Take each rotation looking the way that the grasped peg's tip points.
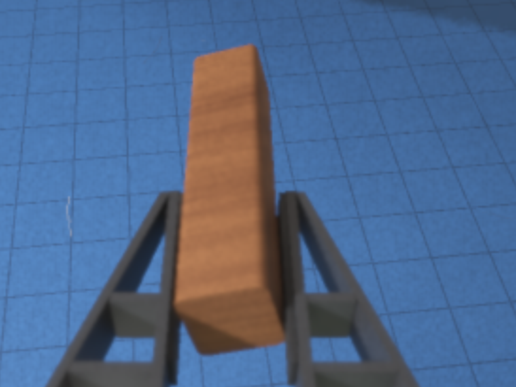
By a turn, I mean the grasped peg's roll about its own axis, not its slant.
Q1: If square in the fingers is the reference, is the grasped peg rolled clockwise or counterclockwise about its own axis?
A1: Counterclockwise
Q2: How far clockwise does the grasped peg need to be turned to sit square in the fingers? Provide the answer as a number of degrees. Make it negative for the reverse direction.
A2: 15.0
